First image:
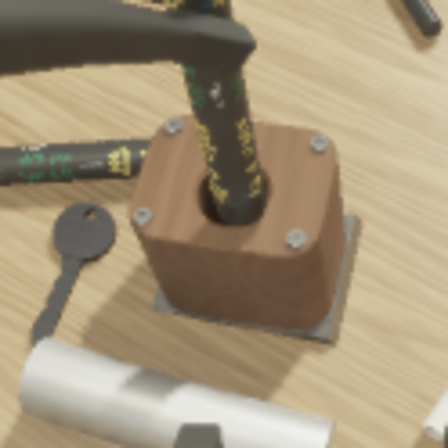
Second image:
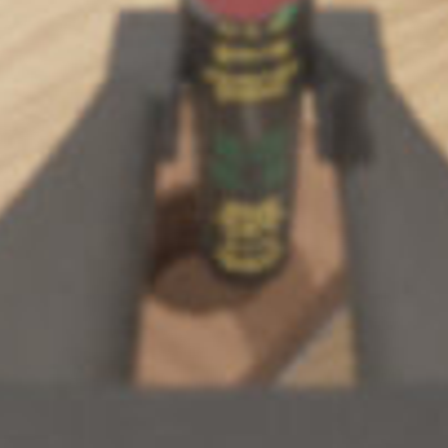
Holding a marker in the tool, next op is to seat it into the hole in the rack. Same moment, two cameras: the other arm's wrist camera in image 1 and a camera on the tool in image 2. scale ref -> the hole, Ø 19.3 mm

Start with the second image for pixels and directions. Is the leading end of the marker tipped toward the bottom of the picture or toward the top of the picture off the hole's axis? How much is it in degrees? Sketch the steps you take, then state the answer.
Leading end at [246, 247]
50 mm back along its center line: [246, 136]
If it were straight, that would be at [247, 146]
The difference has a component of 10.3 px toward the top of the picture
At about 8.15 px/mm, that's 10.3 / 8.15 = 1.3 mm
Its back end leans asin(1.3 / 50) = 1° that way, so its leading end points toward the bottom of the picture
Answer: down, 1°
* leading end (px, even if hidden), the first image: [242, 207]
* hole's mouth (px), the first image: [231, 191]
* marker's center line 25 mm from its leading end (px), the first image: [230, 152]
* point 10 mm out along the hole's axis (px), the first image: [225, 171]
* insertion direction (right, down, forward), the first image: [0.11, 0.58, 0.81]
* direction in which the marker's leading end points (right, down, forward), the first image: [0.09, 0.59, 0.80]
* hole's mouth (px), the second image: [199, 250]
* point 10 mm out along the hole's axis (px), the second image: [197, 233]
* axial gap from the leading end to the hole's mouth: 1.2 mm
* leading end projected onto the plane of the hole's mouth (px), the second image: [246, 249]
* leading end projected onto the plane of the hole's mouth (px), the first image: [243, 210]
